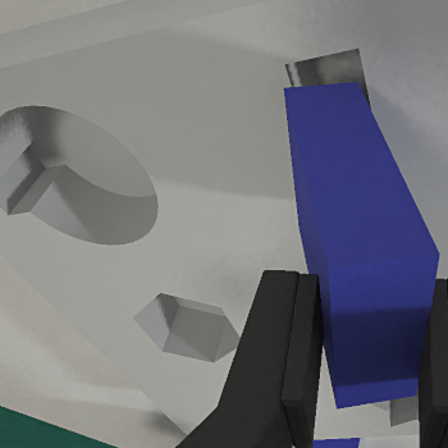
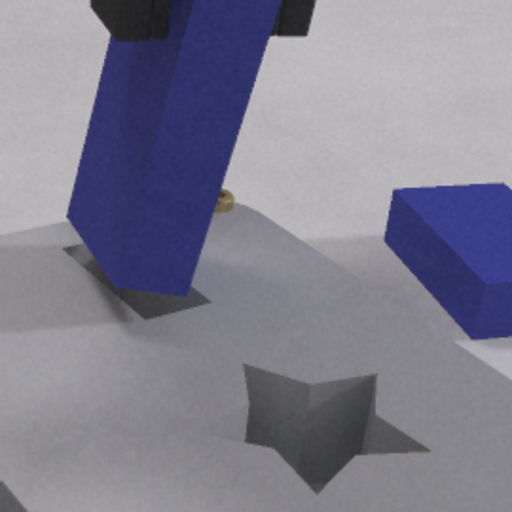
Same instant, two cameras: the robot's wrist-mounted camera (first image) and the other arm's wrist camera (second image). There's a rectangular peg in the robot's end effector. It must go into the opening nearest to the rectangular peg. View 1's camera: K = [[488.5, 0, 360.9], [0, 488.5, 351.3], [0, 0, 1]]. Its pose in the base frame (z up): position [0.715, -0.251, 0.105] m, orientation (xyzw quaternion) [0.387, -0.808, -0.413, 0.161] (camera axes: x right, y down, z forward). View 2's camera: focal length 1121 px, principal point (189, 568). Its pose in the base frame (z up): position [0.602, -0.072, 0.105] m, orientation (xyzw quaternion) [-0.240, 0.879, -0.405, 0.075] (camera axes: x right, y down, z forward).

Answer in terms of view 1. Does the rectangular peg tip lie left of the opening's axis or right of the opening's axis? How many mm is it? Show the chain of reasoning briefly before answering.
Tip at (324, 162), opening at (341, 135)
Gap along the axis ≈ 4.7 mm
Pushed straight in, it lands at (327, 148)
Its miss has a component of 11.8 px left
Scale that way ≈ 5.6 px/mm
Offset = 11.8 / 5.6 = 2.1 mm
=> 2.1 mm left

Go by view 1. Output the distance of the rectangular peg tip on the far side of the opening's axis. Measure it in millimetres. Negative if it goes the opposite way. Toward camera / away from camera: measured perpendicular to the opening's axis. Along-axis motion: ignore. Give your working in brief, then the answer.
View 1: tip at (324, 162), opening at (341, 135)
View 2: tip at (124, 255), opening at (134, 274)
Let g be the gap along the axis, d the offset away from view 1's camera, and s the offset to the right in view 1
s ≈ -2.1 mm
In view 1 it looks 4.8 mm out along the axis: 0.49 g + 0.87 d + 0.02 s = 4.8
In view 2 it looks 2.8 mm out along the axis: 0.89 g - 0.45 d + 0.06 s = 2.8
Solving: g = 4.7 mm, d = 2.9 mm
=> +2.9

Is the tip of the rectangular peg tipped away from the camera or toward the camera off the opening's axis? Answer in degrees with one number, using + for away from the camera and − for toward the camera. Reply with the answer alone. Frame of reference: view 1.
+5

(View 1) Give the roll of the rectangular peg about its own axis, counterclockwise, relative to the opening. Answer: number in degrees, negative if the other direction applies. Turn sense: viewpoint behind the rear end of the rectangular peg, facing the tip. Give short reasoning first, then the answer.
Across its tip, its midline runs from (292, 165) to (357, 159)
Matched to the opening, that would run from (293, 172) to (356, 152)
So it's rolled about 13° clockwise
=> -13
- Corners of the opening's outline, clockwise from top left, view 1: (284, 64), (358, 48), (388, 193), (328, 203)
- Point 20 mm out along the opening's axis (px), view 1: (330, 204)
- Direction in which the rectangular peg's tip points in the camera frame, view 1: [-0.20, -0.76, 0.62]
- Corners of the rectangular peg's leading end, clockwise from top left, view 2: (66, 216), (132, 228), (186, 297), (114, 286)
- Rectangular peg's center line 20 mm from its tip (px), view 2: (160, 125)
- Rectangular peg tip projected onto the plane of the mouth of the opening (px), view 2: (123, 283)

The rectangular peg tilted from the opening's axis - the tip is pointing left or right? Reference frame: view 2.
Left

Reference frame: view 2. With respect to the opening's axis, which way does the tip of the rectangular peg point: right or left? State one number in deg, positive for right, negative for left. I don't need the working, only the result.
-14
